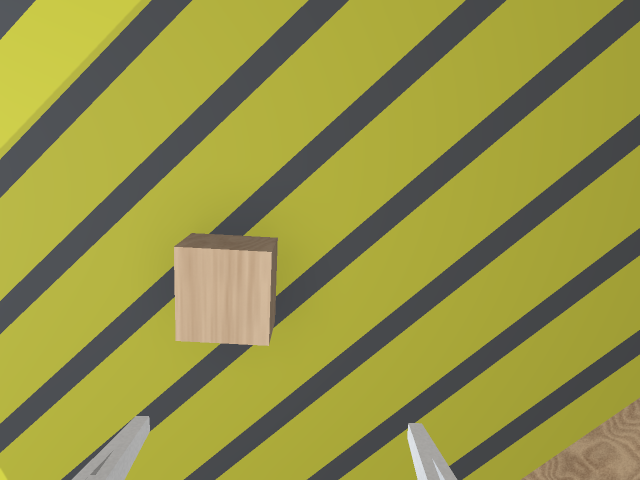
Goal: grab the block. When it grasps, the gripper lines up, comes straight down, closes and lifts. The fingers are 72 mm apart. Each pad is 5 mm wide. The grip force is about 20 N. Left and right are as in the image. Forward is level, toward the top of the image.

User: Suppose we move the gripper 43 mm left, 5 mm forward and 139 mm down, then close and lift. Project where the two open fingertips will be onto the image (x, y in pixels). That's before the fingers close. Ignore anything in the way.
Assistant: [163, 265] and [289, 269]

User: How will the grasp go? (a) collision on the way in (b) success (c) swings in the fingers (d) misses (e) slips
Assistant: b
